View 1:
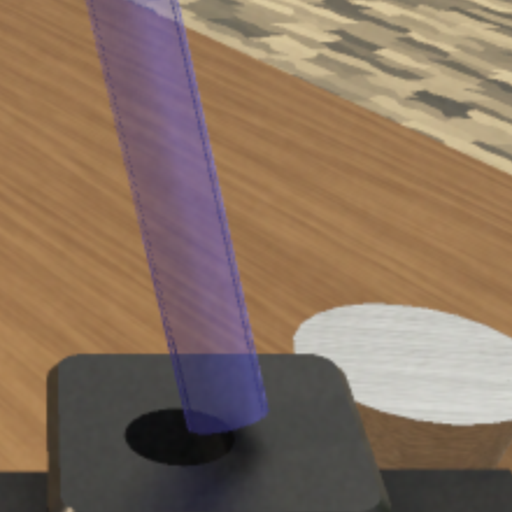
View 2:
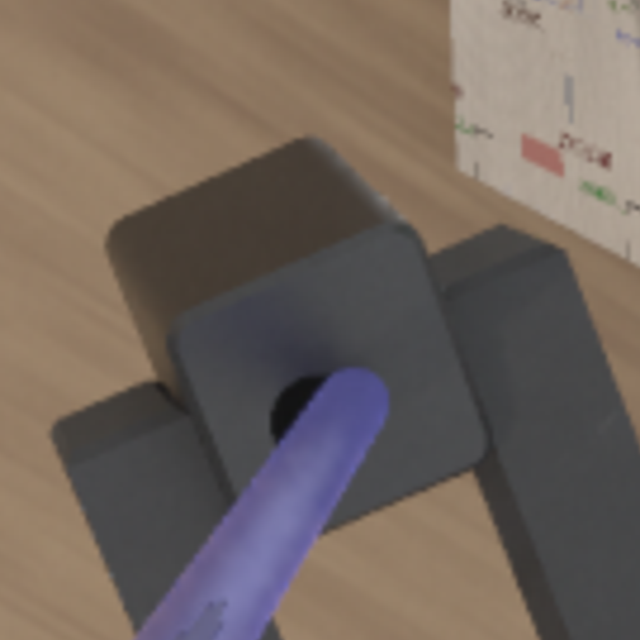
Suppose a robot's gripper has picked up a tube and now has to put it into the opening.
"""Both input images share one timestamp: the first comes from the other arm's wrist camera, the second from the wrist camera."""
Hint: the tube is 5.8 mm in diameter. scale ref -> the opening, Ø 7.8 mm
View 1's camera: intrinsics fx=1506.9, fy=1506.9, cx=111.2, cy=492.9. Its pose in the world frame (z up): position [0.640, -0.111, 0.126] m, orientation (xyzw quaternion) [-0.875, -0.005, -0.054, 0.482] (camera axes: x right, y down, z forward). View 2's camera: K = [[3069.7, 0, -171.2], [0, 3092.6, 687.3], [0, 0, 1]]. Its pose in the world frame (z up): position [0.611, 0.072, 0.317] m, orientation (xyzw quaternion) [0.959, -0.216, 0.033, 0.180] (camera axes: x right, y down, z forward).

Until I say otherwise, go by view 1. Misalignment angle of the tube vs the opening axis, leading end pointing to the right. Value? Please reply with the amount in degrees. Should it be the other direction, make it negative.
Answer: 16
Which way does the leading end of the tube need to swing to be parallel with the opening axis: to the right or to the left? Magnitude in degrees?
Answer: left, 16°
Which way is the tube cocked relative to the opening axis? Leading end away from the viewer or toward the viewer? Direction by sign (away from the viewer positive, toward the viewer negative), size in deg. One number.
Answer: -14
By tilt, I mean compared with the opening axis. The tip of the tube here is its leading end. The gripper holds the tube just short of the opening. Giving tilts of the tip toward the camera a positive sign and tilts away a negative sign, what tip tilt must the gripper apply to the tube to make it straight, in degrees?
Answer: -14°
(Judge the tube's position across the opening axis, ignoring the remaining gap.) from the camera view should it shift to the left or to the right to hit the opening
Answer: to the left
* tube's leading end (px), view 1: (228, 418)
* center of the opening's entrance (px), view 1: (179, 436)
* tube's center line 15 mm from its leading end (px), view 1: (180, 211)
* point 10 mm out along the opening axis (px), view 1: (186, 309)
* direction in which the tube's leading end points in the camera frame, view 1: [0.24, 0.92, 0.31]
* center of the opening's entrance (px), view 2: (314, 419)
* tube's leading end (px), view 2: (354, 402)
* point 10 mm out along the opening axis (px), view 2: (342, 456)
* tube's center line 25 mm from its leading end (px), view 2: (321, 452)
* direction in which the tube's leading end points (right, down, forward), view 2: [0.26, -0.24, 0.94]
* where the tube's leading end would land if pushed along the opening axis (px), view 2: (350, 398)
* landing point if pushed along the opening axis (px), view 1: (227, 433)
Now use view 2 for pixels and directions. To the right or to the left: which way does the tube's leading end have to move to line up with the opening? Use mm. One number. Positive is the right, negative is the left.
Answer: -3.0
